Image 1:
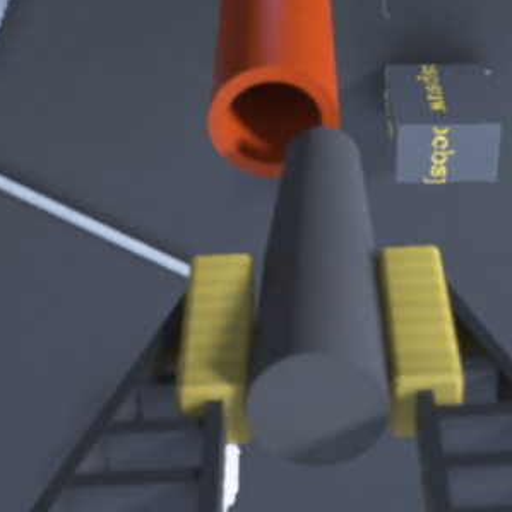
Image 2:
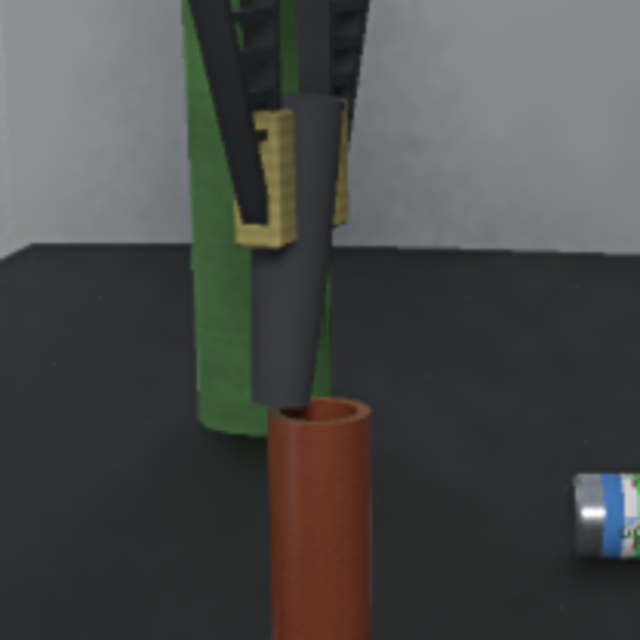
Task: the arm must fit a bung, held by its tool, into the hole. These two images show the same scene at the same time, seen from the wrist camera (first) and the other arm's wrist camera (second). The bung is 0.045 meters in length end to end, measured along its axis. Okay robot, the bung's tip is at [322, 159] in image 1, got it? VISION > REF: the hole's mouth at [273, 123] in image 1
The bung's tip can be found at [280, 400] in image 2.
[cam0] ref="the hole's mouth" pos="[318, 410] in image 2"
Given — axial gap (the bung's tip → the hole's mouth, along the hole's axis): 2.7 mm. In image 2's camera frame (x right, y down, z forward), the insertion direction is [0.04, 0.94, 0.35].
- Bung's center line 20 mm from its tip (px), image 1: [320, 250]
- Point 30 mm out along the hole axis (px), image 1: [272, 283]
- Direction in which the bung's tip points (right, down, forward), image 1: [-0.02, -0.43, 0.90]
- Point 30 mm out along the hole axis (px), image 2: [314, 213]
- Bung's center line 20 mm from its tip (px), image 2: [289, 268]
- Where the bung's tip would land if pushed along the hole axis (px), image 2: [280, 417]
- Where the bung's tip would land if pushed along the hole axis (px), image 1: [321, 147]
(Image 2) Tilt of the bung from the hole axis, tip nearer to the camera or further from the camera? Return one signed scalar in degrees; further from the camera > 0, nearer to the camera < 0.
0
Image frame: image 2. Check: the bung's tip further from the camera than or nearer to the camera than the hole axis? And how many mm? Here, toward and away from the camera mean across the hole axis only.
4 mm nearer
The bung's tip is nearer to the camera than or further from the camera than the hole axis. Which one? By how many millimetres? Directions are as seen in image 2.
4 mm nearer
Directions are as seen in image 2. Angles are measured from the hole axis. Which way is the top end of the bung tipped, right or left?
It's tipped right.
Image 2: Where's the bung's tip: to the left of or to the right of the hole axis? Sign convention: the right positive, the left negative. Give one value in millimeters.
-6
